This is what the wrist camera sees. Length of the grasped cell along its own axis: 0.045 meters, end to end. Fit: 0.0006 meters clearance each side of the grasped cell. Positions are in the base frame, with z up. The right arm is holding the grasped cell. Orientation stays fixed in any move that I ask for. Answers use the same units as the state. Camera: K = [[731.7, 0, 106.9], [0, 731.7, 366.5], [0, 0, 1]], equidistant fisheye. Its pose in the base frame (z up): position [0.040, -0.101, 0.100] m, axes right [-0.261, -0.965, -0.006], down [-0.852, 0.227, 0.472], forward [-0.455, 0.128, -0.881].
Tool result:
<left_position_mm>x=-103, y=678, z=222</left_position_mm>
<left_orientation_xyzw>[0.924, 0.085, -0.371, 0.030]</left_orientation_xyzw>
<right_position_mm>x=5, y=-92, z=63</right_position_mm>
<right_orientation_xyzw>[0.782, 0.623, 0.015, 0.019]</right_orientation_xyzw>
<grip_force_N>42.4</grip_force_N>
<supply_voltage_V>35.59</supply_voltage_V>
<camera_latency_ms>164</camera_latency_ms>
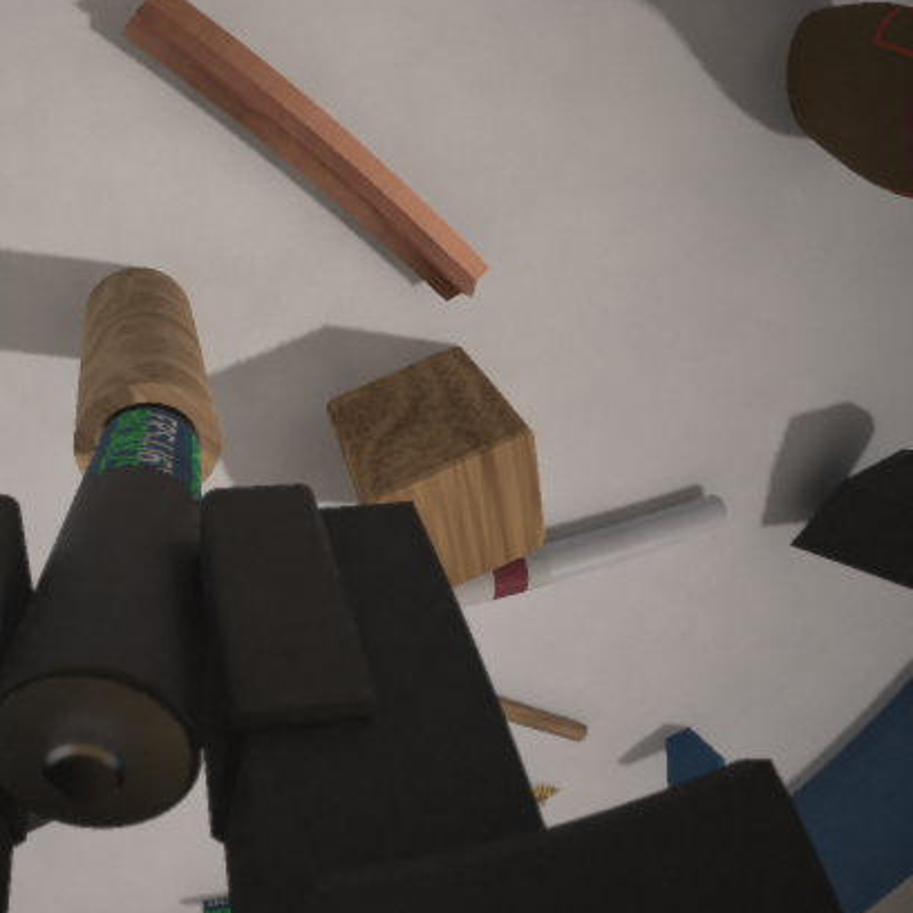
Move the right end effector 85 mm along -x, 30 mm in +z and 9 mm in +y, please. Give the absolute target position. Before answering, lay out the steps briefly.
Now at x=5, y=-92, z=63
Move by x=-85, y=9, z=30
x: 5 - 85 = -80
y: -92 + 9 = -83
z: 63 + 30 = 93
Final answer: x=-80, y=-83, z=93

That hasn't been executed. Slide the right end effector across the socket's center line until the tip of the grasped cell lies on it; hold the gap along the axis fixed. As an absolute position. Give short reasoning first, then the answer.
Now at x=5, y=-92, z=63
Move by x=-3, y=1, z=0
x: 5 - 3 = 2
y: -92 + 1 = -91
z: 63 + 0 = 63
Final answer: x=2, y=-91, z=63
